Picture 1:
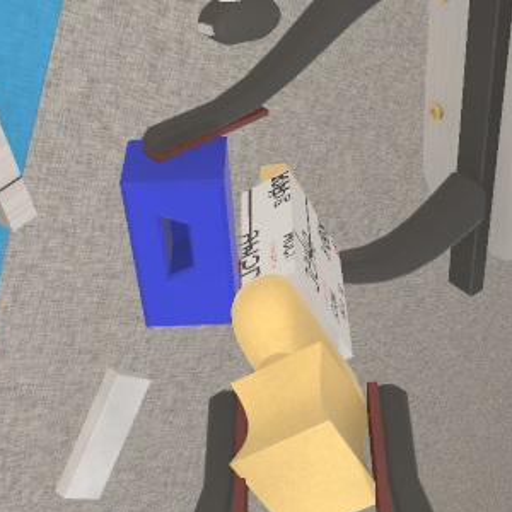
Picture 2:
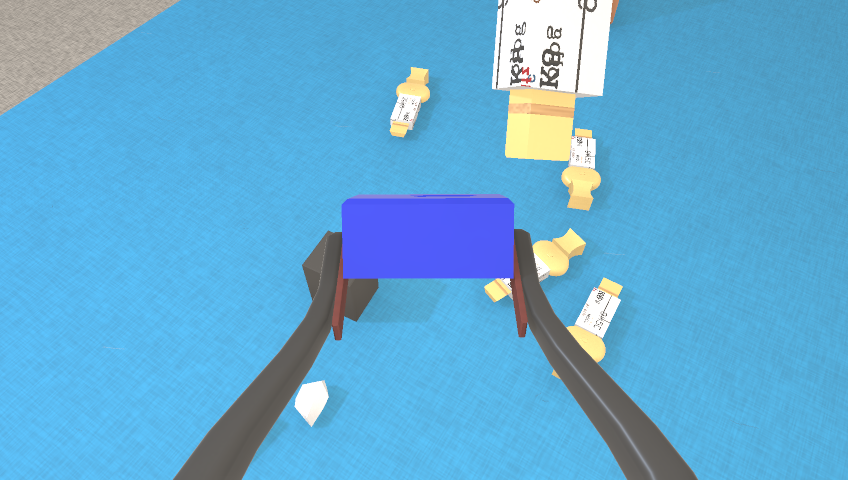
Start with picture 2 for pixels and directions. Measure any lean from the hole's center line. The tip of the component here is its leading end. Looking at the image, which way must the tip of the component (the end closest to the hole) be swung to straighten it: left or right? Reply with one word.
right

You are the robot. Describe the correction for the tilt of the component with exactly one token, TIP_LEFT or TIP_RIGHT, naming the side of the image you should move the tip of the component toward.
TIP_RIGHT

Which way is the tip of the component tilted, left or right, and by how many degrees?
Left, 4 degrees

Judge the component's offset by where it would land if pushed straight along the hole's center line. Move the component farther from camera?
Yes

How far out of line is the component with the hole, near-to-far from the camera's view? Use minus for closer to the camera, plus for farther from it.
-22 mm

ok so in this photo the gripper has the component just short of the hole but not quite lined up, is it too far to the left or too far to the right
too far to the right

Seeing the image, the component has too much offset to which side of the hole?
The right

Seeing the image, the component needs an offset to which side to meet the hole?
The left
